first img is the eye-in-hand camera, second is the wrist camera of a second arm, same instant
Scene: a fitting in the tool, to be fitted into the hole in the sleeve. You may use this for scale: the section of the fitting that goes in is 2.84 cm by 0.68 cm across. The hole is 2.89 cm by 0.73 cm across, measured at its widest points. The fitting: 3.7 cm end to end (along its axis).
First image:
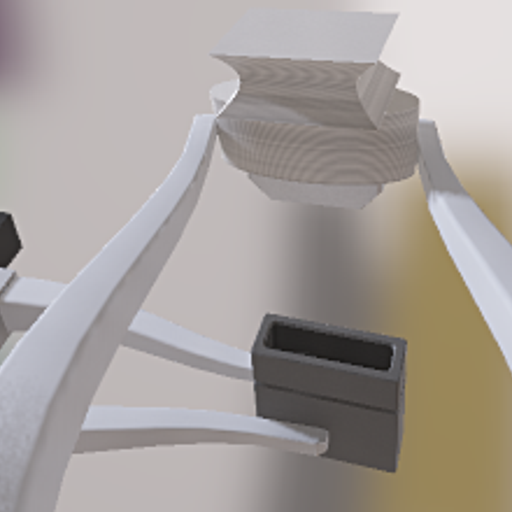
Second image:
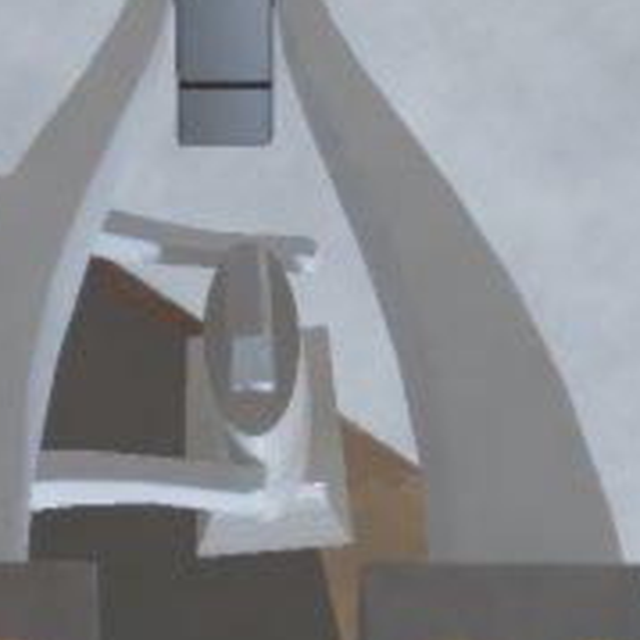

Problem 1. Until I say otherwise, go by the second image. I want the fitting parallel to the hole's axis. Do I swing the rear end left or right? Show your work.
Leading end at (245, 288)
30 mm back along its center line: (264, 432)
If it were straight, that would be at (244, 423)
The difference has a component of 19.7 px right
At about 6.09 px/mm, that's 19.7 / 6.09 = 3.2 mm
Its rear end leans asin(3.2 / 30) = 6° that way, so its leading end points left
Answer: Left
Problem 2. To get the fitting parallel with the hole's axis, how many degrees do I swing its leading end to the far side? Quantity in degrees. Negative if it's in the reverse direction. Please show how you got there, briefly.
Leading end at (245, 288)
30 mm back along its center line: (264, 432)
If it were straight, that would be at (244, 423)
The difference has a component of 9.4 px to the near side
At about 5.24 px/mm, that's 9.4 / 5.24 = 1.8 mm
Its rear end leans asin(1.8 / 30) = 3° that way, so its leading end points to the far side
Answer: -3
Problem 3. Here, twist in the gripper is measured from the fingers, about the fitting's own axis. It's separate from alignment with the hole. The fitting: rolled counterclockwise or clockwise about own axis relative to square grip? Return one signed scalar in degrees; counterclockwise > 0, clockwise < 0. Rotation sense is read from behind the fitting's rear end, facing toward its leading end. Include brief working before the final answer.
Across its leading end, its midline runs from (230, 289) to (260, 287)
Square in the fingers, that would run from (230, 287) to (260, 289)
So it's rolled about 15° clockwise
Answer: -15
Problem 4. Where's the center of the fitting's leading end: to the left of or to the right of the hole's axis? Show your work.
Leading end at (245, 288), hole at (224, 68)
Gap along the axis ≈ 40.2 mm
Pushed straight in, it lands at (245, 77)
Its miss has a component of 21.1 px right
Scale that way ≈ 7.02 px/mm
Offset = 21.1 / 7.02 = 3.0 mm
Answer: Right
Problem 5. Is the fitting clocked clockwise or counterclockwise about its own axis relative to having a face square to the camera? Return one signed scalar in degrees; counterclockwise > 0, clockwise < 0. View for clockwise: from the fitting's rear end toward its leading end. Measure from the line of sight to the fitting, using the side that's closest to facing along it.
4
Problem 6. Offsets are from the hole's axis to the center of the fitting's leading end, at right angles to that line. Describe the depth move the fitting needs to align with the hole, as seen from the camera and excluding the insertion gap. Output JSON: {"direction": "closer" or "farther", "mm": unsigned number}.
{"direction": "farther", "mm": 2.1}
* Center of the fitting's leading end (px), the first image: (318, 198)
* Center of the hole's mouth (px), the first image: (328, 345)
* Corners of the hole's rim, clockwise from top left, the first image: (272, 321), (394, 344), (389, 370), (263, 345)
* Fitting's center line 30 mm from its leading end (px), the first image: (309, 67)
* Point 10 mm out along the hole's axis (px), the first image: (328, 314)
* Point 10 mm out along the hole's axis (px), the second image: (225, 124)
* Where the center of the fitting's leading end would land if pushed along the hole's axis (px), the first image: (322, 333)
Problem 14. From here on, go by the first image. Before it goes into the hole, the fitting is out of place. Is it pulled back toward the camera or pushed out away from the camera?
Pushed out
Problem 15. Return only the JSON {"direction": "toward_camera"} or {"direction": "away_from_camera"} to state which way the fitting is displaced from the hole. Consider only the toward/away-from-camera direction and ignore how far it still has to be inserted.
{"direction": "away_from_camera"}
